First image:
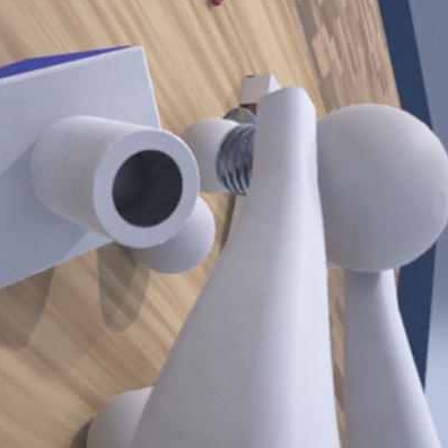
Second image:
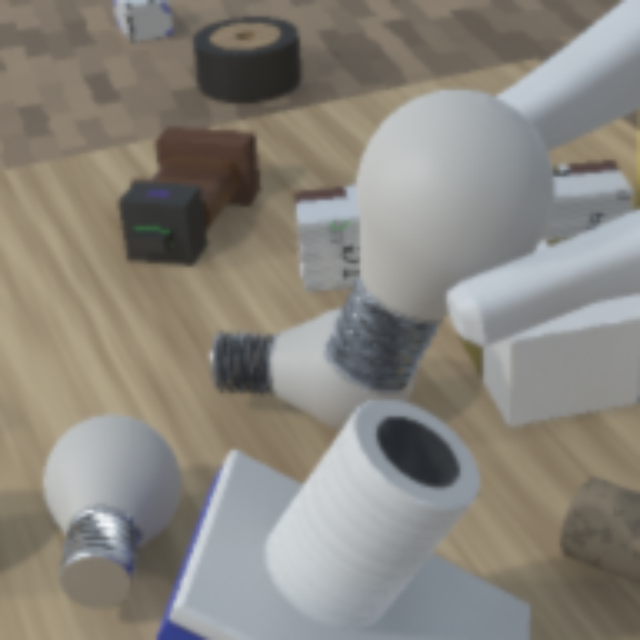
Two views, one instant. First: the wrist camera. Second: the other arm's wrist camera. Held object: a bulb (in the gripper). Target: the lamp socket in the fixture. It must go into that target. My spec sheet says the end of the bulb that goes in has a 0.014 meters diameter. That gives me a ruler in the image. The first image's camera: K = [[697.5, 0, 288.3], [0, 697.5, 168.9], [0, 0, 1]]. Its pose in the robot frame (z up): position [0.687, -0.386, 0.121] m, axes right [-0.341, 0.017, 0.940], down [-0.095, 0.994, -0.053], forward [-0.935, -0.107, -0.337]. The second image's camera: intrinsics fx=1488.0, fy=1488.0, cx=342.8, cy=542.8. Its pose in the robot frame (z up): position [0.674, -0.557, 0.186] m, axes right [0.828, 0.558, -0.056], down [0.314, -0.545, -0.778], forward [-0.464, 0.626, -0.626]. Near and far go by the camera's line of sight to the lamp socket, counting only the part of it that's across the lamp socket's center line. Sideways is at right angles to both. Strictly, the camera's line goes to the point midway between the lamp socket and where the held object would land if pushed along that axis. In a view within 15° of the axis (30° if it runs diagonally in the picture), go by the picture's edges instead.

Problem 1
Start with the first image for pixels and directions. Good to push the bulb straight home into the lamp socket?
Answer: Not yet. Tilt the bulb's tail end 7° to the near side, pivoting on its leading end. Move the bulb 10.0 mm toward the bottom of the picture and 11.5 mm to the near side. Then guide it straight in.
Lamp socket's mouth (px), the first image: (148, 188)
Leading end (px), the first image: (240, 158)
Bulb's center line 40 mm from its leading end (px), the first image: (418, 199)
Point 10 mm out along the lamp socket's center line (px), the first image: (176, 197)
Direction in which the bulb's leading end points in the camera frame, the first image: [-0.72, -0.17, 0.68]
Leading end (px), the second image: (364, 367)
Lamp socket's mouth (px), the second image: (418, 451)
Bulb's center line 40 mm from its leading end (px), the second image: (486, 130)
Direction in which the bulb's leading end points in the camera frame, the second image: [-0.40, 0.72, 0.58]
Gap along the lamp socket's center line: 10.4 mm
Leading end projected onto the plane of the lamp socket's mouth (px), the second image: (331, 415)
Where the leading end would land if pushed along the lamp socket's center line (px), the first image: (210, 152)
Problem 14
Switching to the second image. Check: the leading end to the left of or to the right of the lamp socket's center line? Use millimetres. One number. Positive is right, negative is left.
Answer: -14.0
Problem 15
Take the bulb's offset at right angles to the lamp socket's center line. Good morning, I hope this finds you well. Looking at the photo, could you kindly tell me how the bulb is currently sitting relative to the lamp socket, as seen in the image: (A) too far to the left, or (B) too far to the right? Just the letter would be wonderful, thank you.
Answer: A
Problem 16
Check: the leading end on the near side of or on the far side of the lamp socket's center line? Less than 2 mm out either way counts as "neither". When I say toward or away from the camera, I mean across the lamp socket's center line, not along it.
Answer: Near side
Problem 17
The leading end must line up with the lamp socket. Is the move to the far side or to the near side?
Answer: Far side
